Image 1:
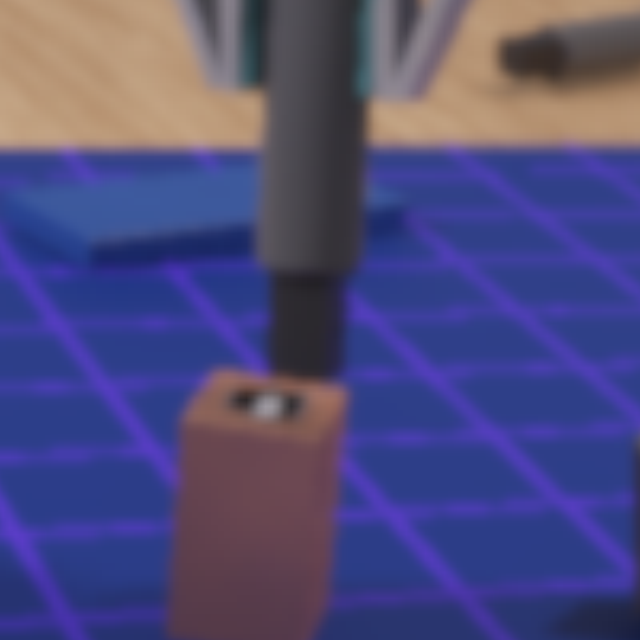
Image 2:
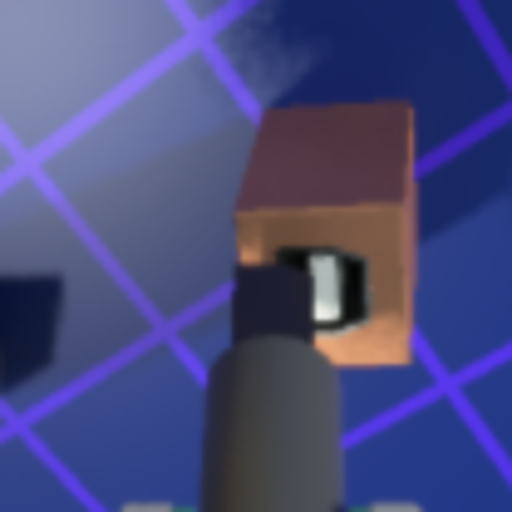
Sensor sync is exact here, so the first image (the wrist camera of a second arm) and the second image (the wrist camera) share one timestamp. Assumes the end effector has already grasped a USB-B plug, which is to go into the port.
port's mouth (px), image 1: [266, 402]
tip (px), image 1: [303, 378]
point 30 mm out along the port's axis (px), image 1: [287, 141]
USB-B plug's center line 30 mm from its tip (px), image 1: [316, 103]
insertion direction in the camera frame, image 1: [-0.09, 0.89, 0.45]
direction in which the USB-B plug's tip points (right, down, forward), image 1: [-0.05, 0.97, 0.25]
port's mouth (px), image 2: [324, 292]
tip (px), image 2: [274, 298]
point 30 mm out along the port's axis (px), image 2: [296, 466]
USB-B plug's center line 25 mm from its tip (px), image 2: [272, 491]
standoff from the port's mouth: 4 mm
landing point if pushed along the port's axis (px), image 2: [278, 278]
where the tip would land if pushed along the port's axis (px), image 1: [300, 412]

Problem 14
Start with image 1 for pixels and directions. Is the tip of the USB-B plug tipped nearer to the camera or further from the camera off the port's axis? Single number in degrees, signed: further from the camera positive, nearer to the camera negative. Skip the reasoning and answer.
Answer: -12.1

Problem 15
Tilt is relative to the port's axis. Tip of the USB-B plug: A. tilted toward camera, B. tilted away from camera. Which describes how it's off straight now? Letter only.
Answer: A

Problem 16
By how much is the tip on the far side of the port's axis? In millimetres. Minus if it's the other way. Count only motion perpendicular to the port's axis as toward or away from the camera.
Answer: -2

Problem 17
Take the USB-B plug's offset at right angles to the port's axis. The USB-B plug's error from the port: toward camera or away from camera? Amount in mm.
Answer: Toward camera, 2 mm.

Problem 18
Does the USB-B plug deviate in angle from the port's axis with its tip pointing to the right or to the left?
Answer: right

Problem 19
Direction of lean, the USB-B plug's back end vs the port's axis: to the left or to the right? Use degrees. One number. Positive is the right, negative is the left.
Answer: -2.1

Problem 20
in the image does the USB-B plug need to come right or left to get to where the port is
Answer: left
